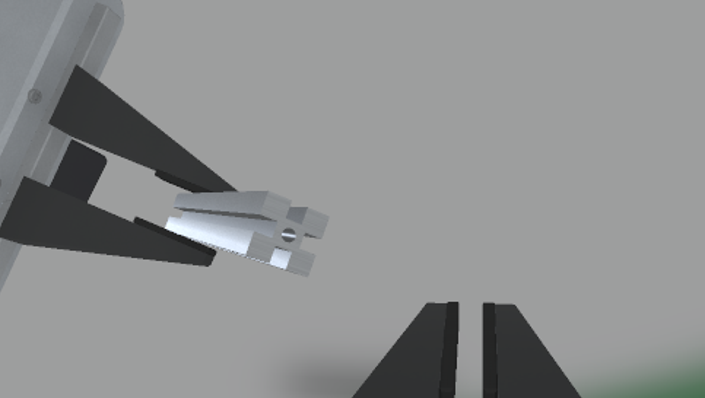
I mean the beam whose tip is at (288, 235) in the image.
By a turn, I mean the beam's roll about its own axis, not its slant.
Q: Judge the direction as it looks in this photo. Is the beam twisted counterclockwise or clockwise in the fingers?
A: counterclockwise

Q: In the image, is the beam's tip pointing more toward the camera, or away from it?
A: toward
